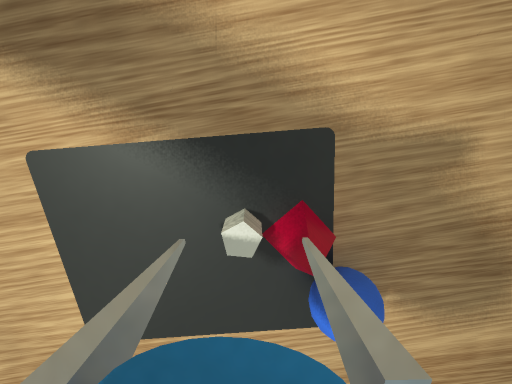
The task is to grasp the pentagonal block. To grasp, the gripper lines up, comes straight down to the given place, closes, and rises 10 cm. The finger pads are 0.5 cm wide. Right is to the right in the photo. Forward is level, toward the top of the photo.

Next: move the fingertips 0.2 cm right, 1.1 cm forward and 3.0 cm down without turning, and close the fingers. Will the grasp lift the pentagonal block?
No.
